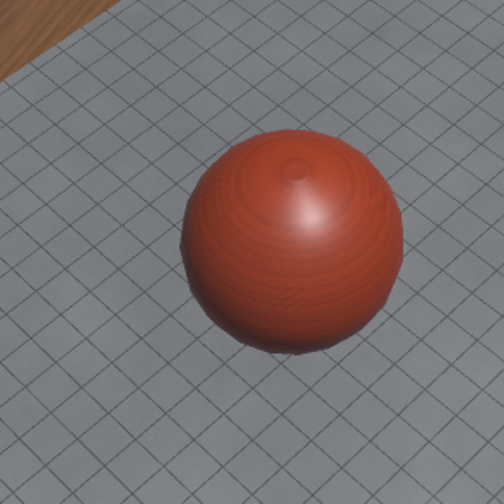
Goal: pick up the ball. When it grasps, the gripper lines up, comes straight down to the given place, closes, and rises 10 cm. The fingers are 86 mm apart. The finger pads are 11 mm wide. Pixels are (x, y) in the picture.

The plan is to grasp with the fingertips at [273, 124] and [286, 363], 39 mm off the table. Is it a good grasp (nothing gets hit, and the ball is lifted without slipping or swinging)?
Yes.
